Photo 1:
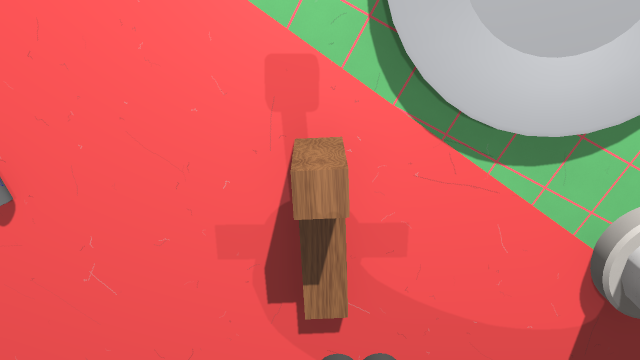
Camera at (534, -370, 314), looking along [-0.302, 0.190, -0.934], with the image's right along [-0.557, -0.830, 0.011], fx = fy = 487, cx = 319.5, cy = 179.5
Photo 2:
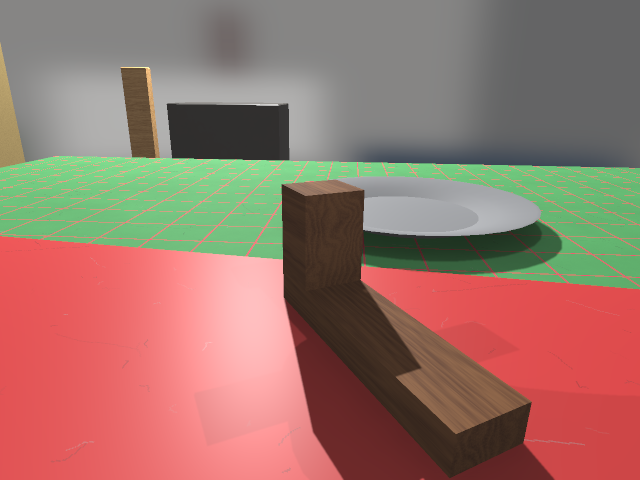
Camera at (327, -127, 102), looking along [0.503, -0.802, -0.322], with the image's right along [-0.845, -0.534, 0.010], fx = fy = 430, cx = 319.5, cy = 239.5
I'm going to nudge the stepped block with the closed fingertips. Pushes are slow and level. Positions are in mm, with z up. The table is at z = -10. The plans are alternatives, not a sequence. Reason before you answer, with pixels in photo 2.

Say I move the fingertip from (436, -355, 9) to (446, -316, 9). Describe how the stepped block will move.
Center of mass: (351, 291)
Path: (367, 251) to (319, 268)
Looking along the push, its line passes 35 mm right of the center of mass.
Pushing on the right turns it counterclockwise.
Answer: It slides, and turns counterclockwise by about 15° (seen from above).

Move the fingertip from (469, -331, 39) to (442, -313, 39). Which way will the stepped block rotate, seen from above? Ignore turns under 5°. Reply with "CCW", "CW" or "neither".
Center of mass: (351, 291)
Path: (301, 205) to (323, 218)
Looking along the push, its line passes 1 mm left of the center of mass.
That leaves almost no lever to turn it.
Answer: neither

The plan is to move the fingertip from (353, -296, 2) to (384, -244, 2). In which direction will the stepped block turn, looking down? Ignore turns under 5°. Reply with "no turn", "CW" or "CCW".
Center of mass: (351, 291)
Path: (481, 345) to (358, 385)
Looking along the push, its line passes 53 mm left of the center of mass.
Pushing on the left turns it clockwise.
Answer: CW
